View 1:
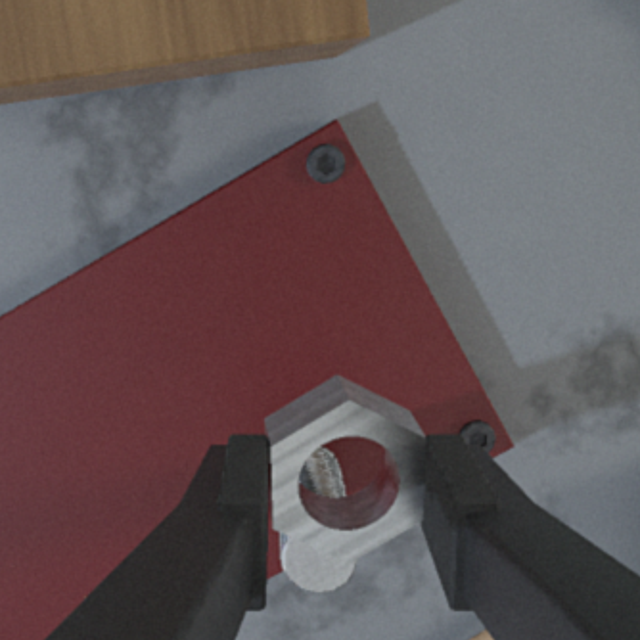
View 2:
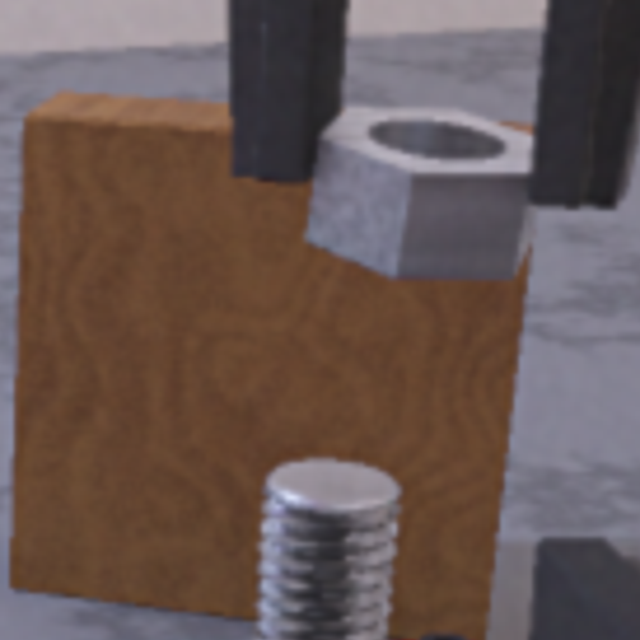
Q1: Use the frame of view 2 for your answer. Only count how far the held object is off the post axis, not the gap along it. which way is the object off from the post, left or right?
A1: right
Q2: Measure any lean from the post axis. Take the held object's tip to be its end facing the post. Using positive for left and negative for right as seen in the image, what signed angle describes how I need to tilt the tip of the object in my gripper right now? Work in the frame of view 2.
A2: -4°
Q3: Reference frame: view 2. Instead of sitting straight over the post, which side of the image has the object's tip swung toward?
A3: Left
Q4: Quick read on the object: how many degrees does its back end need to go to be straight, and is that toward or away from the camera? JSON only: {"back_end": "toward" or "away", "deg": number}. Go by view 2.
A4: {"back_end": "away", "deg": 5}
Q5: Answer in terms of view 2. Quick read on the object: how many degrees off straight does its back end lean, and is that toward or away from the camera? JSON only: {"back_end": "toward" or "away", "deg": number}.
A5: {"back_end": "toward", "deg": 5}
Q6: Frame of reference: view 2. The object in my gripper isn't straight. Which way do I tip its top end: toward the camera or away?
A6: Away from the camera.
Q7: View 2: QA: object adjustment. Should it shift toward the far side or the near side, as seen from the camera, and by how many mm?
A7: Near side, 21.6 mm
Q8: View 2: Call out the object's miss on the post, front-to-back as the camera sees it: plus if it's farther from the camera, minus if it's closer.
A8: +21.6 mm
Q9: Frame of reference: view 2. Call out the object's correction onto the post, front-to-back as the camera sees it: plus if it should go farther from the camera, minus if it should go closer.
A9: -21.6 mm
